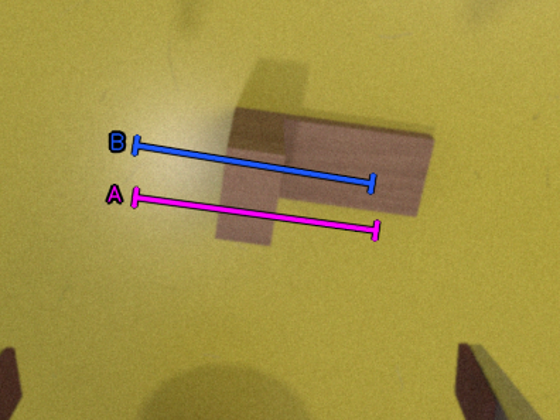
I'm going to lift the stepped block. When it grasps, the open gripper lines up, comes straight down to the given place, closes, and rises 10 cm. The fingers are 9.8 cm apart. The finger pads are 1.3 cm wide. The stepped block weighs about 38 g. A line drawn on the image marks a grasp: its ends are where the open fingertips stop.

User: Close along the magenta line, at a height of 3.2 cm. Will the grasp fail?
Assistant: No.
